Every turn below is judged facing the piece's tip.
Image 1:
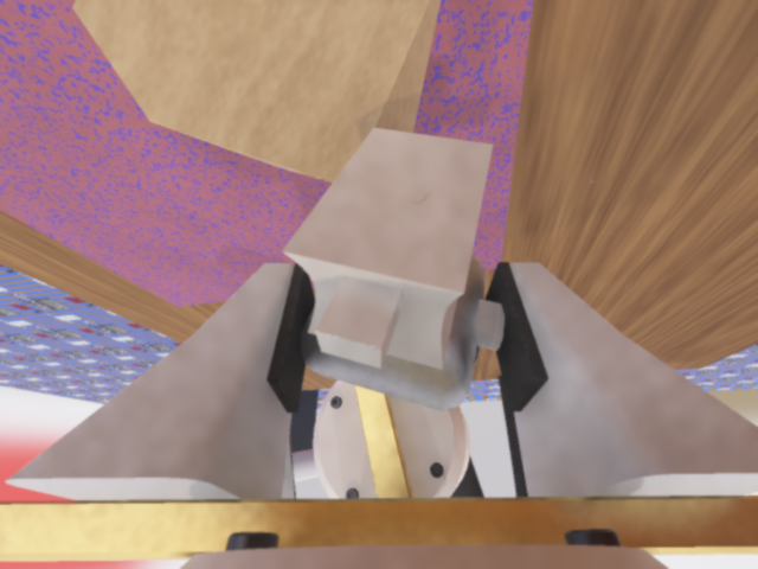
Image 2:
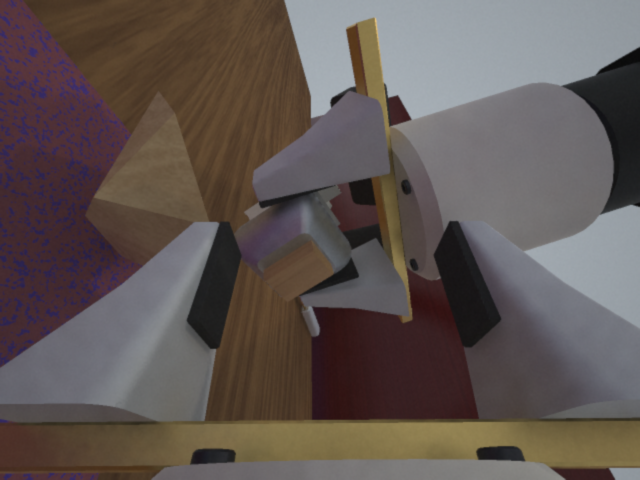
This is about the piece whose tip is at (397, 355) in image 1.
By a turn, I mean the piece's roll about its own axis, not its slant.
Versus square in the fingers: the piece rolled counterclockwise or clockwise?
Counterclockwise
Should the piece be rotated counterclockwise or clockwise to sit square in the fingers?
Clockwise
